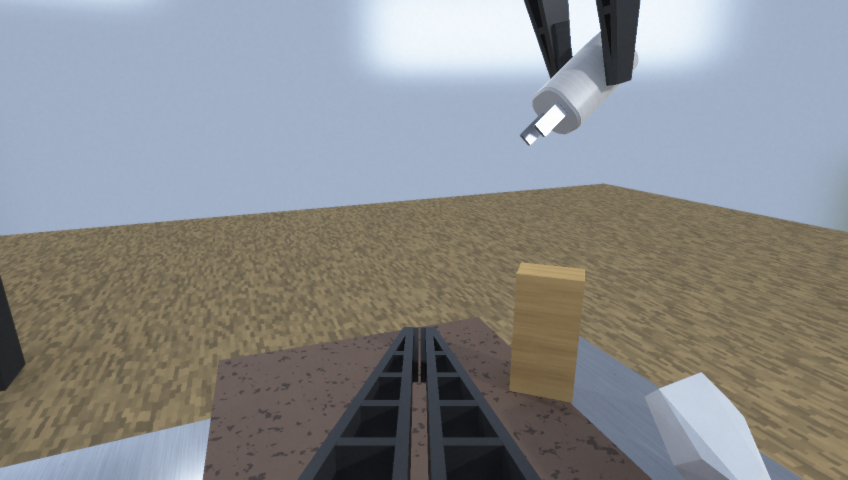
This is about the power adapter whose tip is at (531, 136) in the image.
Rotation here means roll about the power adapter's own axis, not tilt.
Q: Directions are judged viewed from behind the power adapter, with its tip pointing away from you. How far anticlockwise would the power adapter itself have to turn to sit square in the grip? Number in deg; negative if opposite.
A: 20

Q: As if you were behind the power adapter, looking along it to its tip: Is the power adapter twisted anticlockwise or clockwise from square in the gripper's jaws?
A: clockwise

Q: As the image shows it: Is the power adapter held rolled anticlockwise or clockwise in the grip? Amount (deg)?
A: anticlockwise, 20°

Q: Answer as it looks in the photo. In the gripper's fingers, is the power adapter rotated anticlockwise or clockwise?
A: anticlockwise
